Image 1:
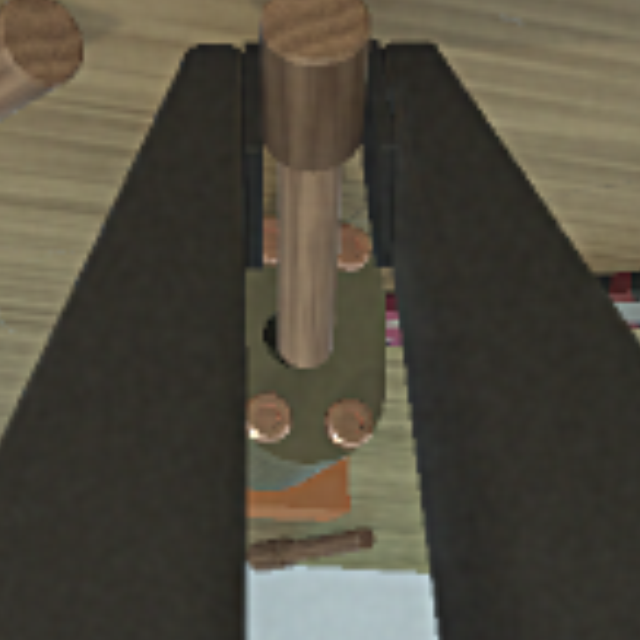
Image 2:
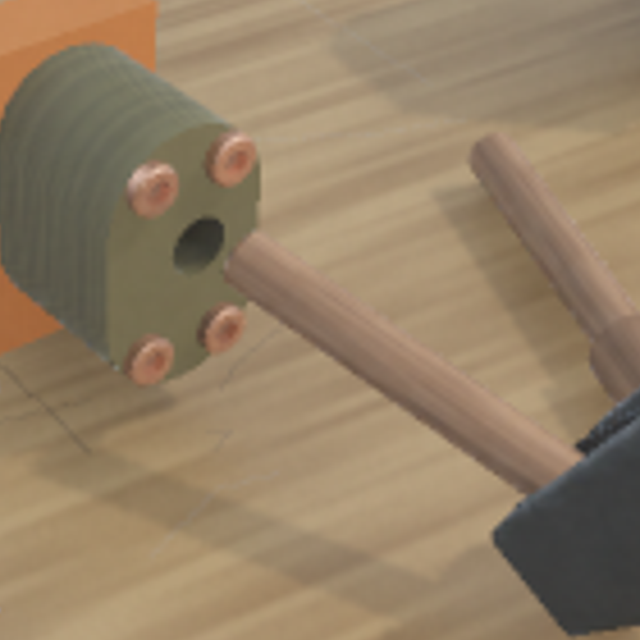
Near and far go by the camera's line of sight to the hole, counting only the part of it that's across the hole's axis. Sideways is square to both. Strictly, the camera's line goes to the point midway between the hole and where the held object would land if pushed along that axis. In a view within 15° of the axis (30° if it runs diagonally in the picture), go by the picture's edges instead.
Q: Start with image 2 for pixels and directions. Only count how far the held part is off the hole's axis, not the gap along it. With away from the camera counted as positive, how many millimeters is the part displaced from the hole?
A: -2.0 mm
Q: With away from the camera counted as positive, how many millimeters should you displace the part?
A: 2.0 mm
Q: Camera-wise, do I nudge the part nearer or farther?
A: farther
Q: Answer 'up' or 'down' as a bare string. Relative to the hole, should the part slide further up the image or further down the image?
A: down
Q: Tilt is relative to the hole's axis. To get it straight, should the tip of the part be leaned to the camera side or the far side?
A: Lean it 20° to the far side.
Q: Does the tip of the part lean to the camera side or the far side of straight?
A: It leans to the camera side, by 20°.
